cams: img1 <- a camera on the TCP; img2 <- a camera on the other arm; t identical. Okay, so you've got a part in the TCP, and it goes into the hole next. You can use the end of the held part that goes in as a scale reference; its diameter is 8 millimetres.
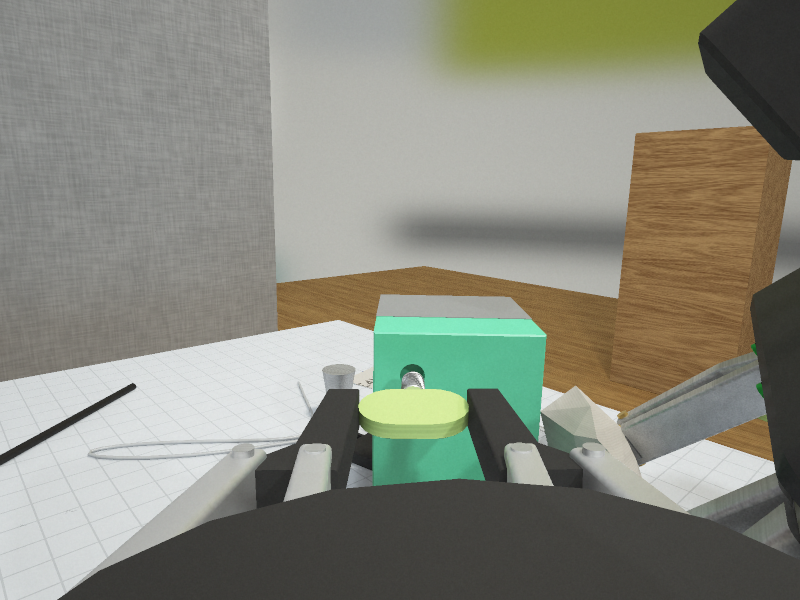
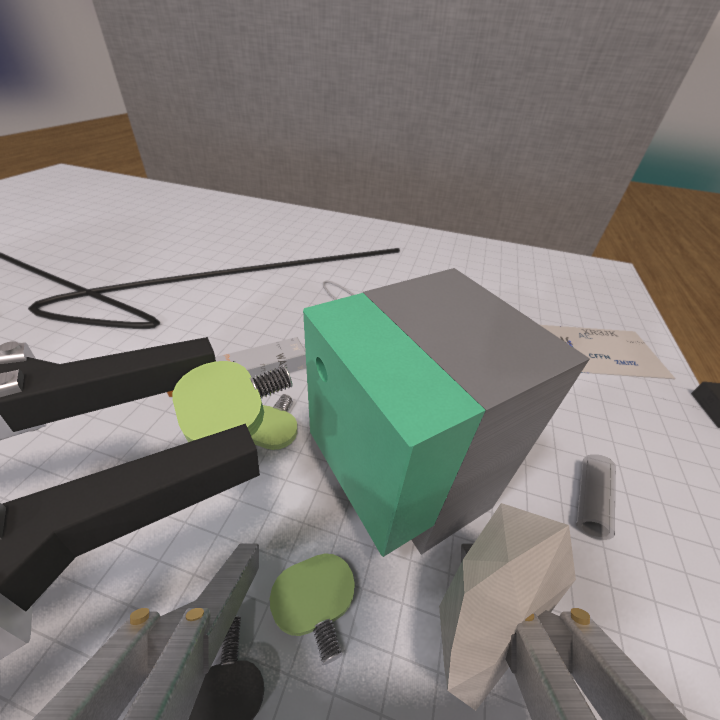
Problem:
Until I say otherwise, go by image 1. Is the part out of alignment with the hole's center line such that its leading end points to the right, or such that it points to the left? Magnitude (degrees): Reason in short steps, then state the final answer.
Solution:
Leading end at (412, 381)
30 mm back along its center line: (413, 425)
If it were straight, that would be at (414, 419)
The difference has a component of 1.4 px to the left
At about 3.49 px/mm, that's 1.4 / 3.49 = 0.4 mm
Its rear end leans asin(0.4 / 30) = 1° that way, so its leading end points to the right
Answer: 1 degree right
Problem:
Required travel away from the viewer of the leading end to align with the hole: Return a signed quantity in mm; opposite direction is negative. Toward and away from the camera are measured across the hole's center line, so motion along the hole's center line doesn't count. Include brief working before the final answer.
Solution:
Image 1: leading end at (412, 381), hole at (412, 376)
Image 2: leading end at (288, 376), hole at (321, 369)
Let g be the gap along the axis, d the offset away from image 1's camera, and s the offset to the right in image 1
s ≈ 0.1 mm
In image 1 it looks 1.9 mm out along the axis: 0.34 g + 0.94 d = 1.9
In image 2 it looks 10.9 mm out along the axis: 0.95 g + 0.21 d - 0.22 s = 10.9
Solving: g = 12.0 mm, d = -2.3 mm
Answer: 2.3
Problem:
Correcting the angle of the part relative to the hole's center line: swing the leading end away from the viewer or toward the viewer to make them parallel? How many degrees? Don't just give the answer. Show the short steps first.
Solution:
If it were straight, the part would be seen about 21° from end-on
It's seen about 24° from end-on
Its rear end leans 24 - 21 = 3° away from the viewer, so its leading end points toward the viewer
Answer: 3 degrees away
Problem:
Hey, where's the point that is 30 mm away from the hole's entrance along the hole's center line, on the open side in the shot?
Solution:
(414, 409)
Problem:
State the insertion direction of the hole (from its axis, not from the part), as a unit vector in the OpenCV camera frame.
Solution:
[0.01, -0.21, 0.98]
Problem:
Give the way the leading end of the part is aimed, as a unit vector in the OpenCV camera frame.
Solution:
[0.02, -0.27, 0.96]
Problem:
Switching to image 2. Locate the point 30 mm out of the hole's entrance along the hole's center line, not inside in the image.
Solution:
(233, 400)
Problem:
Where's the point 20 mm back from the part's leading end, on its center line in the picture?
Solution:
(226, 399)
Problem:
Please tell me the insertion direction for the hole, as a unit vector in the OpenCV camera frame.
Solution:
[0.86, -0.30, 0.41]
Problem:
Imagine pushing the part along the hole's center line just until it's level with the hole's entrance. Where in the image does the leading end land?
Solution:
(321, 364)
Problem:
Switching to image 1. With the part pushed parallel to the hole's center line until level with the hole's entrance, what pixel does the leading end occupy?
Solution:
(412, 370)
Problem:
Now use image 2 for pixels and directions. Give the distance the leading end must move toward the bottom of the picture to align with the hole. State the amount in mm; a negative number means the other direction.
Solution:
1.7
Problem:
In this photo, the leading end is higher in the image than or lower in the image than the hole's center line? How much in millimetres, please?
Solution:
1.7 mm higher
